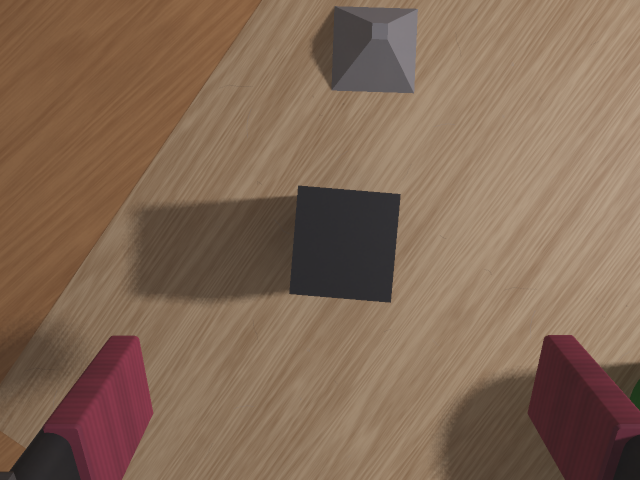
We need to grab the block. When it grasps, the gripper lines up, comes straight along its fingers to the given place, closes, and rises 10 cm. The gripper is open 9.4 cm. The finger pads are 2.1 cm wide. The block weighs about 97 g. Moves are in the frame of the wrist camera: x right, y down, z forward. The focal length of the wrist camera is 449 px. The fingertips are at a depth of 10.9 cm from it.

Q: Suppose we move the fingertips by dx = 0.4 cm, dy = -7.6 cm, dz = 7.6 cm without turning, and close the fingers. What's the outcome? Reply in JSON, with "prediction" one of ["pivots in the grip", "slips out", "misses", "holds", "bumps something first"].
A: {"prediction": "misses"}

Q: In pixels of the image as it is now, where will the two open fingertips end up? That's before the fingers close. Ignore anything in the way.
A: (227, 137) and (456, 135)

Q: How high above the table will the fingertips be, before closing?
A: 5.2 cm
